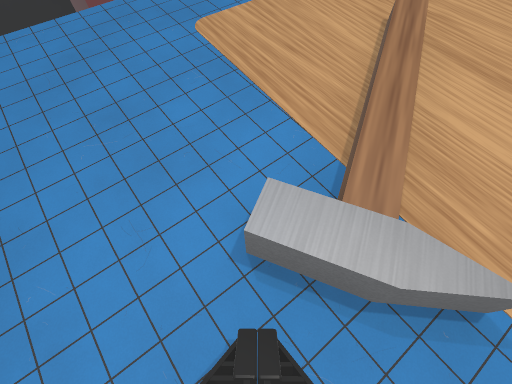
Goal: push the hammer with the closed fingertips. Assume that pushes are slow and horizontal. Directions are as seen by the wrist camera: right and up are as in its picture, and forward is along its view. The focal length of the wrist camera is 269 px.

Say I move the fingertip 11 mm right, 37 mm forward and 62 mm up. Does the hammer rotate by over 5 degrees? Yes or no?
Yes
